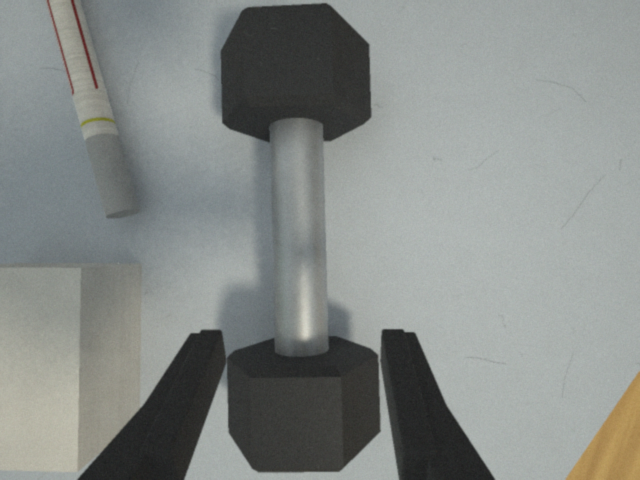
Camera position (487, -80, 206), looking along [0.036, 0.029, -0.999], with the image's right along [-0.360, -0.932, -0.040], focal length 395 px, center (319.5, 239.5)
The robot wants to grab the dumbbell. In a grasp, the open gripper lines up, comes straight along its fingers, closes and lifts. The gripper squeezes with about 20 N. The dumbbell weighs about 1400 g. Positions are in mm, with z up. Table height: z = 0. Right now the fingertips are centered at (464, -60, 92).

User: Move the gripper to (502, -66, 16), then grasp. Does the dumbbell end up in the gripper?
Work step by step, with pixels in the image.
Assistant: Open fingertips: (250, 230) and (343, 228)
Their height above the table: 16 mm
Way in: clear.
The fingers overlap it by 30 mm from their tips.
Width at the pads: 24 mm
Once gripped, the pads press on it head-on.
Weight: about 1400 g
Center of mass: (299, 237)
The pads can hold that.
Answer: Yes
